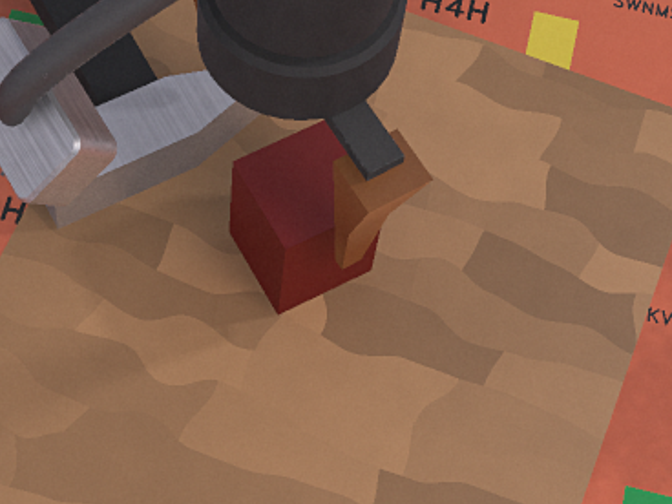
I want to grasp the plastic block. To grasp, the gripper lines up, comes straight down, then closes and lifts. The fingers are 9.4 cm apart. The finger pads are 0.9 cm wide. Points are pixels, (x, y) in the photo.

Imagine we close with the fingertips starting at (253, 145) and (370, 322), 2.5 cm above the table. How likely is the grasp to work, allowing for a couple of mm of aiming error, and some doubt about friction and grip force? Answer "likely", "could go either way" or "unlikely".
likely
